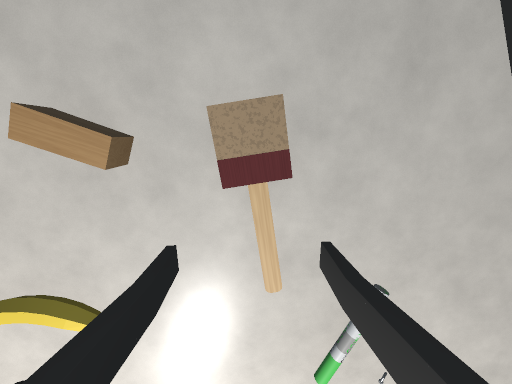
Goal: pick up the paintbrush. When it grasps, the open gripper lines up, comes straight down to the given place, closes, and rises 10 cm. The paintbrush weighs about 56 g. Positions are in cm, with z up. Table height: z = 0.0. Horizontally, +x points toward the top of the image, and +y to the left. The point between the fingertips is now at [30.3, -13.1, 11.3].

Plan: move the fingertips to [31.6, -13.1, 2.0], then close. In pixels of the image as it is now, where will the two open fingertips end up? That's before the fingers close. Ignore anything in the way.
[209, 185] and [286, 184]

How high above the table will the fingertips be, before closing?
2.0 cm

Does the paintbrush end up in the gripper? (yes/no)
no
